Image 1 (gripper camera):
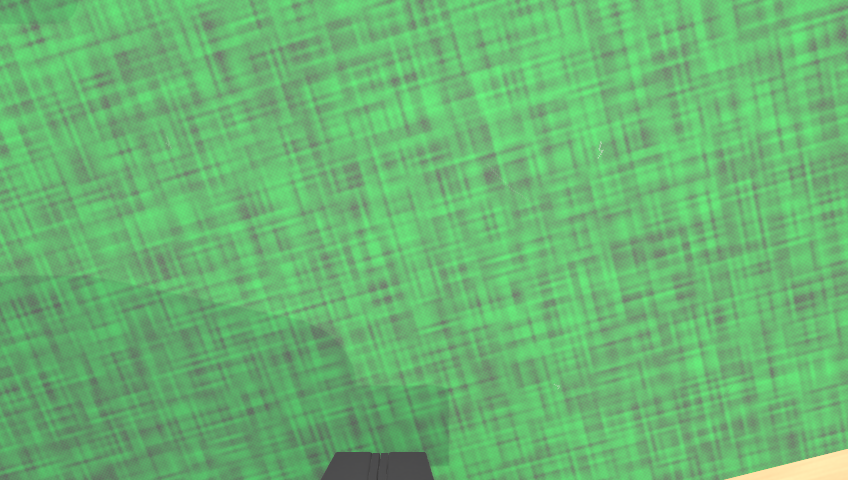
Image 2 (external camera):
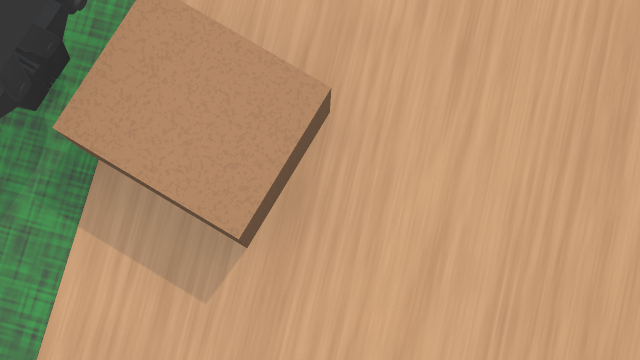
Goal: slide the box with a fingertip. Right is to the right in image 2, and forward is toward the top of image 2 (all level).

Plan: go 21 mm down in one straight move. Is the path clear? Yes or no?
No
